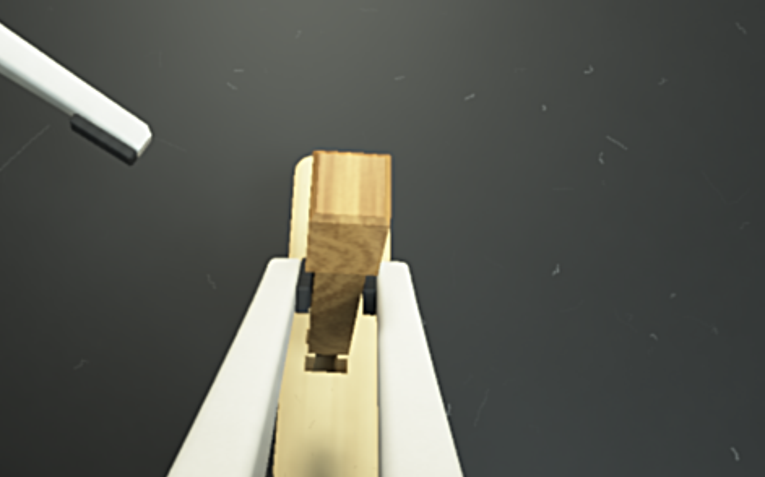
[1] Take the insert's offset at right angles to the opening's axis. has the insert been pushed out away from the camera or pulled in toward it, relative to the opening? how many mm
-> pulled in toward the camera, 2.9 mm
